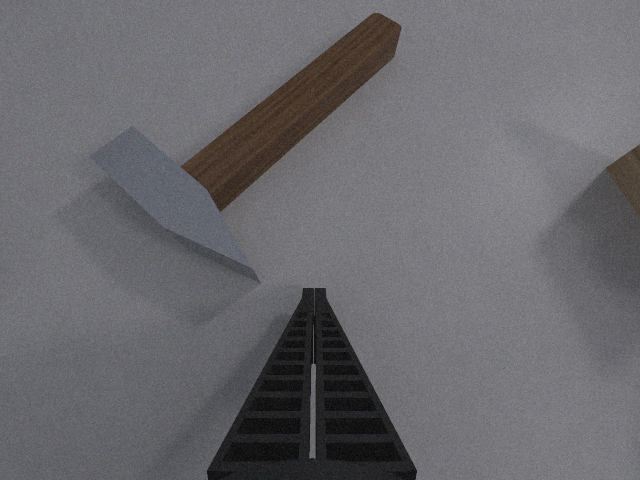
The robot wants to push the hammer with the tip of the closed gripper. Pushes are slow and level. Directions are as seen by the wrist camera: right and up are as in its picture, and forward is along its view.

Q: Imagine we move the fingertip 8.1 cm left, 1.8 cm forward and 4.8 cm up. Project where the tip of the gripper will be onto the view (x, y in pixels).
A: (171, 209)

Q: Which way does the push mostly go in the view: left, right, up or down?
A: left

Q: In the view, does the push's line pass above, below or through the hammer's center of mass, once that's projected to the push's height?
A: Below it

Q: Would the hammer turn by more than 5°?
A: Yes.

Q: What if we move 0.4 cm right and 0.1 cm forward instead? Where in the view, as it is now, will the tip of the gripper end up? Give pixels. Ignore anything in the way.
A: (321, 301)

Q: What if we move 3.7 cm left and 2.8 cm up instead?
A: (240, 245)

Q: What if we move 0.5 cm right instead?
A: (324, 301)
